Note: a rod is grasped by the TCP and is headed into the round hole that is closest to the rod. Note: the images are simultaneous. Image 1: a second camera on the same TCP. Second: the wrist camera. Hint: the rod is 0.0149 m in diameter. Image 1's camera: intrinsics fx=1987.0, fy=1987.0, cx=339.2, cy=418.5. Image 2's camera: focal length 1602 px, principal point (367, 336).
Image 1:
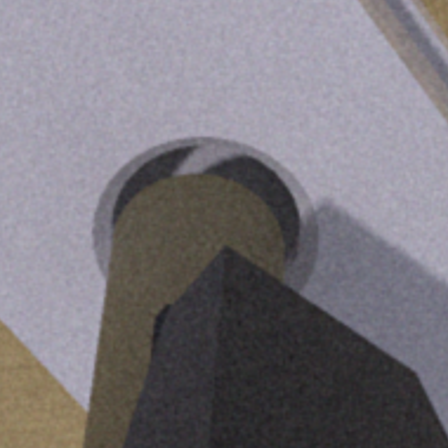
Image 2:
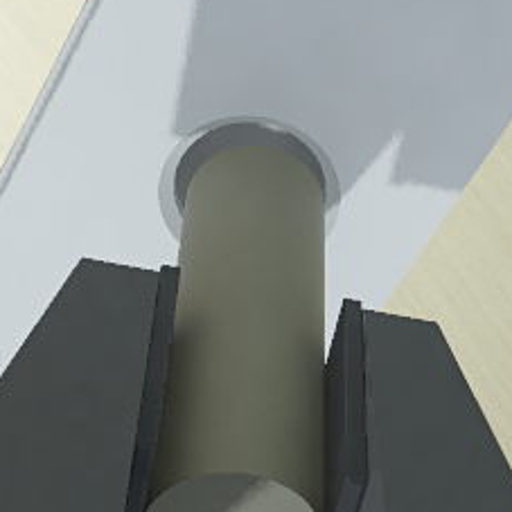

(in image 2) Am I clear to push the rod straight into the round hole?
Not yet. Move the rod 0.7 mm to the left. Then guide it straight in.
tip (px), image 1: (198, 250)
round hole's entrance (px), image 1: (205, 239)
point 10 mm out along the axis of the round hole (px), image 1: (201, 298)
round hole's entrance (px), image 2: (249, 197)
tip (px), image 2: (255, 206)
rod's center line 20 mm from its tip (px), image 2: (247, 308)
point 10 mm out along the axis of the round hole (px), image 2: (245, 245)
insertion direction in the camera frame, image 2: [-0.02, -0.57, 0.82]
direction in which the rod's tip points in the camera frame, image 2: [-0.02, -0.57, 0.82]
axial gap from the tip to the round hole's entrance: 1.2 mm
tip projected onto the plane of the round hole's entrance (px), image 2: (255, 200)
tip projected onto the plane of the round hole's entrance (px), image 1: (198, 243)
